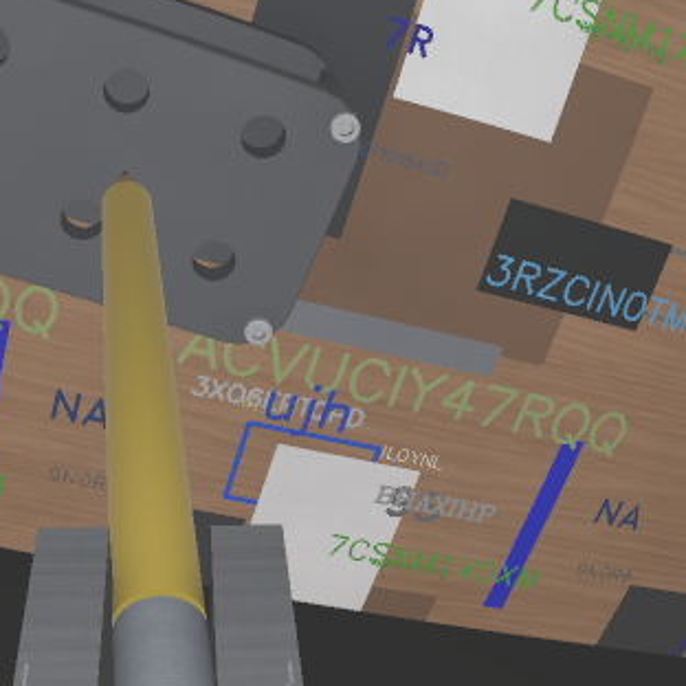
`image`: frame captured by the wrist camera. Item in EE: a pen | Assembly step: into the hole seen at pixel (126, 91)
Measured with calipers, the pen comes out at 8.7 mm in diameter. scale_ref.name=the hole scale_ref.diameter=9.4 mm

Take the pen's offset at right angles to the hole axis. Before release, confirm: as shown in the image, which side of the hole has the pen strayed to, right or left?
Right
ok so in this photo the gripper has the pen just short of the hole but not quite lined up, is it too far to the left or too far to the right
too far to the right
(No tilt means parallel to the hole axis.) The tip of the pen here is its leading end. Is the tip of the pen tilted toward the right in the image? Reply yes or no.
no
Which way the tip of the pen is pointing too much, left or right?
It points too much to the left.
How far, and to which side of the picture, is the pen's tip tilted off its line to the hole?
3.0° to the left
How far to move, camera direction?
10.5 mm toward the camera.
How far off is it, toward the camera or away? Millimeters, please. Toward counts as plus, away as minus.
-10.5 mm
